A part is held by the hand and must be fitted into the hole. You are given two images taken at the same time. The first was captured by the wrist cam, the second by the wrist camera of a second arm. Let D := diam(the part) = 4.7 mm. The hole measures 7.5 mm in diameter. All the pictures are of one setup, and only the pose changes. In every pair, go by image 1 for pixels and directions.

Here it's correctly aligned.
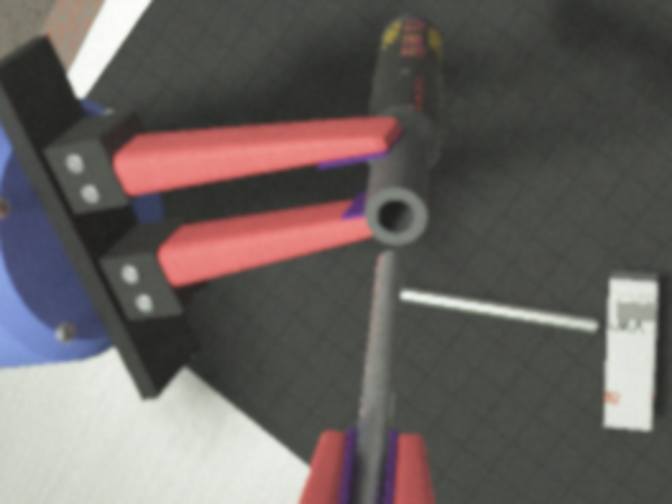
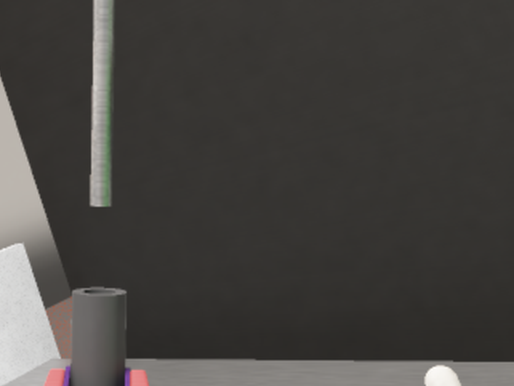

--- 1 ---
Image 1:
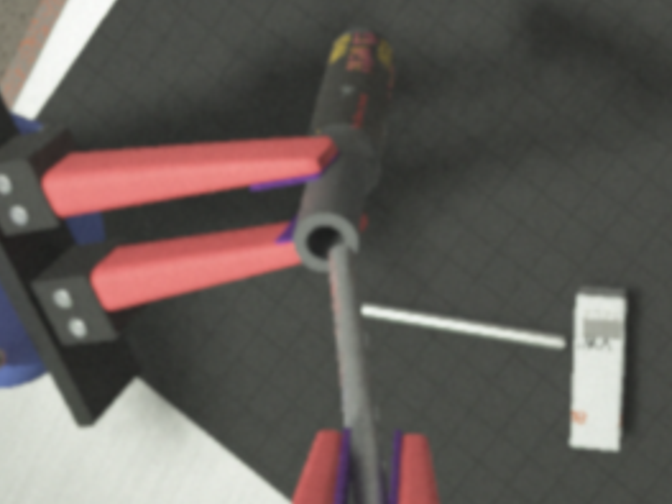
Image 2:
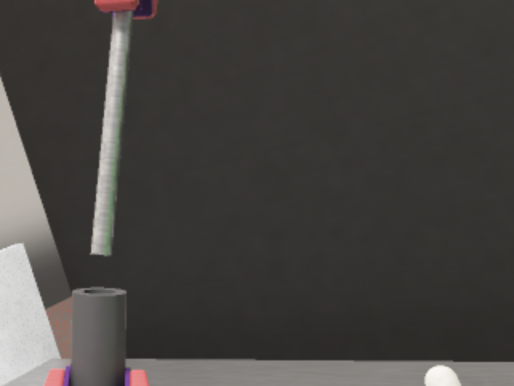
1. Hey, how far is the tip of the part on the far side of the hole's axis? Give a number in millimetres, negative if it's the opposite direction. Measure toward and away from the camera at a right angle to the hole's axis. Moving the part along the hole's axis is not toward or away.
-2
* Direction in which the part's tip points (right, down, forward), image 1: [-0.12, -0.35, 0.93]
